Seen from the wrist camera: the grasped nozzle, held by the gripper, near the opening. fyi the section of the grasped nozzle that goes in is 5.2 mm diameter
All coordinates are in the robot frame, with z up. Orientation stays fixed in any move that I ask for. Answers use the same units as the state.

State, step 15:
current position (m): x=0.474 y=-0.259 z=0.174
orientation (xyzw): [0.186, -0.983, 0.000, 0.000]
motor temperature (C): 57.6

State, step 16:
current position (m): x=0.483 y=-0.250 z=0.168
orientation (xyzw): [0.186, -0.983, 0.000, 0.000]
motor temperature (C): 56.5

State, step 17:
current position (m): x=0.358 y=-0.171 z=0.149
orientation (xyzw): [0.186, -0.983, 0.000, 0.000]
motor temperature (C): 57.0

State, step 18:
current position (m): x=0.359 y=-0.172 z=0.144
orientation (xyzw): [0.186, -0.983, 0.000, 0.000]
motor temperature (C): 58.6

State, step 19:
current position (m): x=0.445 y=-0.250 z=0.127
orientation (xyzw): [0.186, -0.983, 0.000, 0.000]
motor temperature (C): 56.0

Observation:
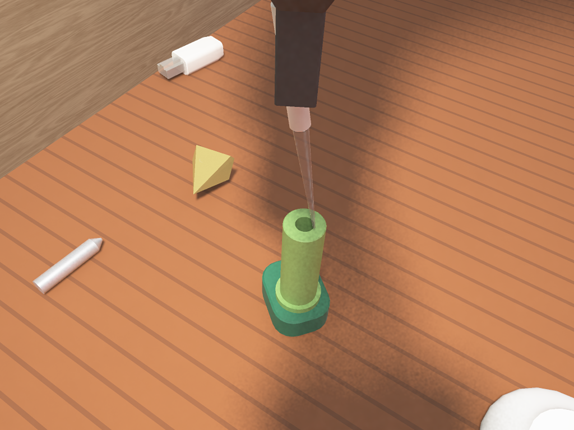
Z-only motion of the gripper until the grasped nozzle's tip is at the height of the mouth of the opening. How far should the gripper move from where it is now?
x=0.000 y=0.000 z=-0.002

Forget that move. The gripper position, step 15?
x=0.474 y=-0.259 z=0.174

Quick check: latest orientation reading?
[0.186, -0.983, 0.000, 0.000]
